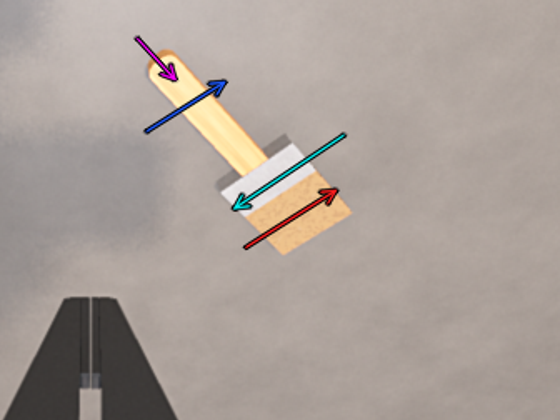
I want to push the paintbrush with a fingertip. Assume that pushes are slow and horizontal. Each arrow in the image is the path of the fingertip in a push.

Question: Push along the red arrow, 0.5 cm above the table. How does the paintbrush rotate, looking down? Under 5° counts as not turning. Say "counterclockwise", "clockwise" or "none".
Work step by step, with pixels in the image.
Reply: The push goes from (245, 247) to (335, 190).
In the image, it goes mostly right.
The center of mass is at (257, 168).
The push's line passes below the center of mass.
Pushing right, below the center of mass, turns it counterclockwise.
Answer: counterclockwise
